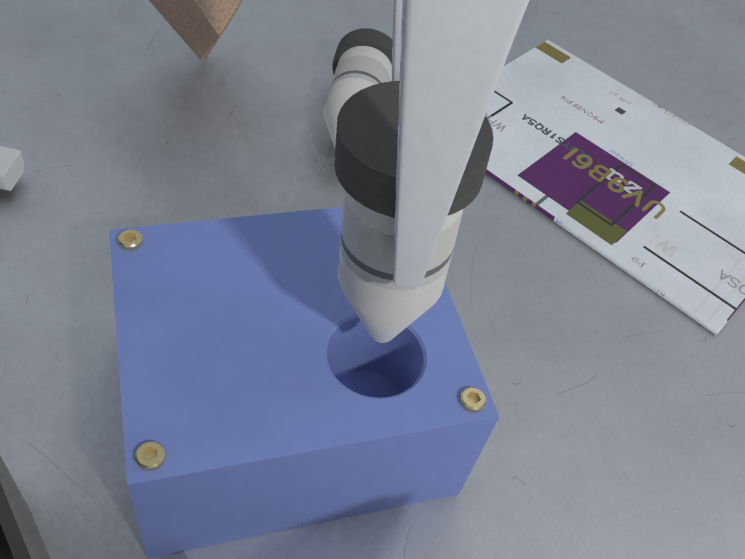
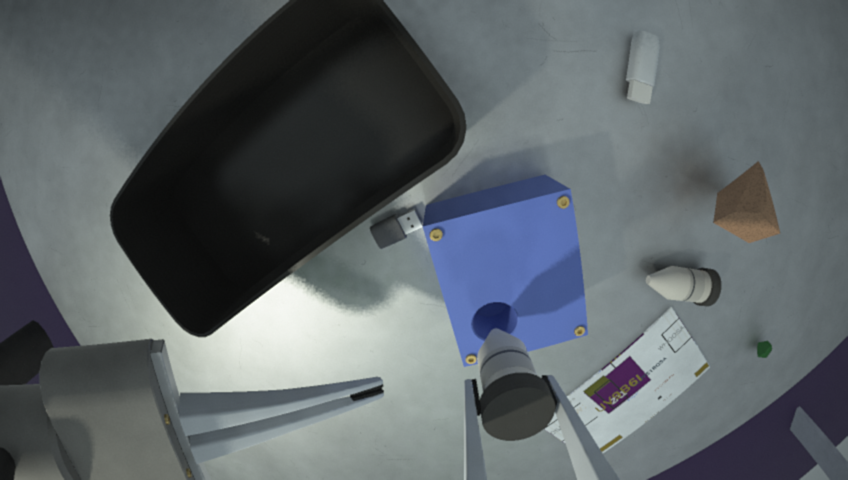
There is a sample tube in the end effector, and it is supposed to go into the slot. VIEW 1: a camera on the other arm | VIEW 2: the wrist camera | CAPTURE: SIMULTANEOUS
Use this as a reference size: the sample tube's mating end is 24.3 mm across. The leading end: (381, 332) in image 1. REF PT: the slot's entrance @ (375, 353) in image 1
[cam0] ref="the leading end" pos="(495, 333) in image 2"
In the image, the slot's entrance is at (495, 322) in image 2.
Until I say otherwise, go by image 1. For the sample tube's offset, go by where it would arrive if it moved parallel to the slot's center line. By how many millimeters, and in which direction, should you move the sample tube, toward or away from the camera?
1.3 mm away from the camera

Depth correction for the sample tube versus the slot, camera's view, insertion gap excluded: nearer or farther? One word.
farther
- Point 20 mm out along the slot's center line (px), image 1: (386, 307)
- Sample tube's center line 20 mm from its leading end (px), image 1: (390, 281)
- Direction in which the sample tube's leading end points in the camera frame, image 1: [-0.09, 0.65, 0.76]
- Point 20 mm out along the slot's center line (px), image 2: (500, 342)
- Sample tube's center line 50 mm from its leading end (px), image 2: (512, 393)
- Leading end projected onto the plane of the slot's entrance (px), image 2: (492, 322)
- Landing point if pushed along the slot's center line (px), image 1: (375, 357)

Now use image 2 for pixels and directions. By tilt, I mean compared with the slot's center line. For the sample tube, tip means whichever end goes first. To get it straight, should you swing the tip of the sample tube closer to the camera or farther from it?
closer

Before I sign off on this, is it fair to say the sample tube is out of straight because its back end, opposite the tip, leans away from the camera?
No
